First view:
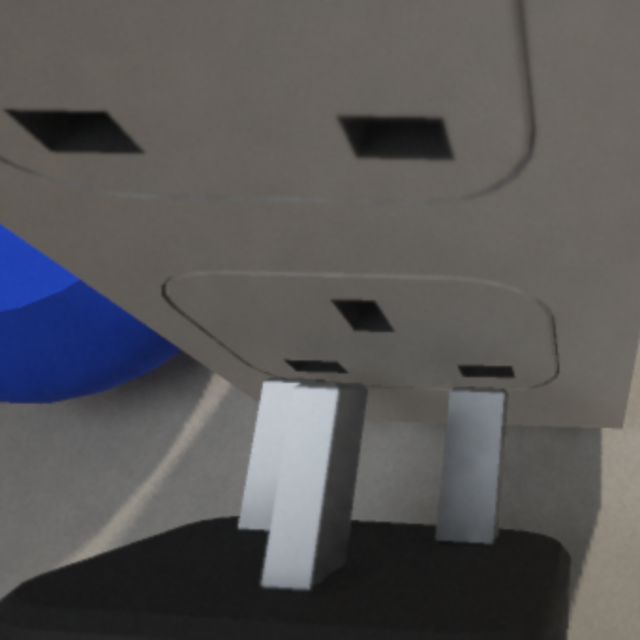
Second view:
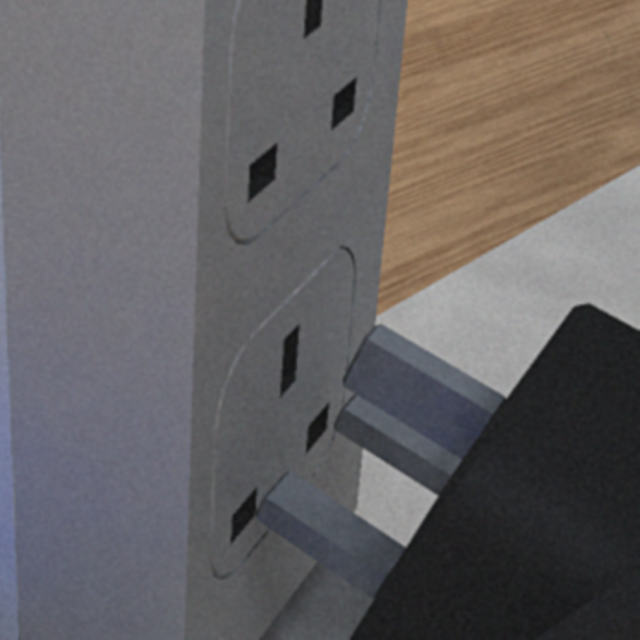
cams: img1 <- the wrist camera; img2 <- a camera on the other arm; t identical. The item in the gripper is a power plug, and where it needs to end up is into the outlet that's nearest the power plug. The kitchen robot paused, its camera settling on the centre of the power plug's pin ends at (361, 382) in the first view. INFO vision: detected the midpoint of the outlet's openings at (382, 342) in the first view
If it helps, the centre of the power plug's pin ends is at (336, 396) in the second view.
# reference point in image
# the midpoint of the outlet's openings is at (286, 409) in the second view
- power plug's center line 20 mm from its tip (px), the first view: (332, 598)
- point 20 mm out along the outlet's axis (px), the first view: (342, 535)
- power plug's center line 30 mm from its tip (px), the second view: (572, 543)
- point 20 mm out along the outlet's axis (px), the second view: (446, 464)
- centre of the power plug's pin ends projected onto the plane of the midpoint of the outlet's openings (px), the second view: (288, 380)
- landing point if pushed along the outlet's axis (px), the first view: (373, 327)
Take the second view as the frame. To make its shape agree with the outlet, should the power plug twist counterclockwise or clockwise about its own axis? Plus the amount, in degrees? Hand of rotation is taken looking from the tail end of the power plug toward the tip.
0°
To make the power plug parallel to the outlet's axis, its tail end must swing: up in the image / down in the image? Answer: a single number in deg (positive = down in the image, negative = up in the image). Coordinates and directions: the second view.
-15
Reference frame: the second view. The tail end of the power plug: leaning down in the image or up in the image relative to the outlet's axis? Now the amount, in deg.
down, 15°
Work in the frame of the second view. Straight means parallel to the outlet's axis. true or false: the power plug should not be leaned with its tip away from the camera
false
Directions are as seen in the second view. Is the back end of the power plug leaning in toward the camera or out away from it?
away
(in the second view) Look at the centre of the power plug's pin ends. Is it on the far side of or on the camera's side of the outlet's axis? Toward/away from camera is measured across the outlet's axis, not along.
camera's side
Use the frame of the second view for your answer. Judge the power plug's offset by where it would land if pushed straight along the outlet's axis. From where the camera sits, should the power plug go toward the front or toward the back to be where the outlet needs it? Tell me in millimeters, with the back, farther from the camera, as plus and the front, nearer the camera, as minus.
+2.5 mm
